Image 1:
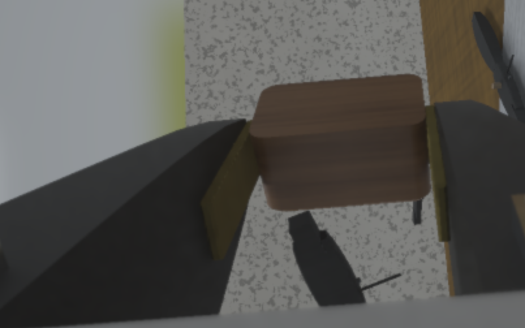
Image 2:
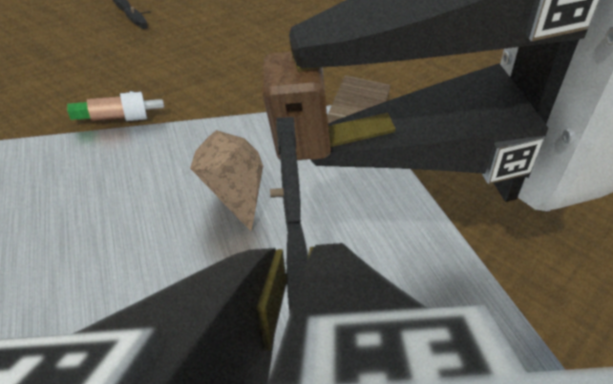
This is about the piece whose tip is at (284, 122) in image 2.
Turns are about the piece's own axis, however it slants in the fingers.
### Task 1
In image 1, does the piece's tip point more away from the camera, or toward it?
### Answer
Toward

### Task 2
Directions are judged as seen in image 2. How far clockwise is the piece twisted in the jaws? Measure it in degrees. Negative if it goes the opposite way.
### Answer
10

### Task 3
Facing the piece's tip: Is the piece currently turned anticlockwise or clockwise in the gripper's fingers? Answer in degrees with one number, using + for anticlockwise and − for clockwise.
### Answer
10
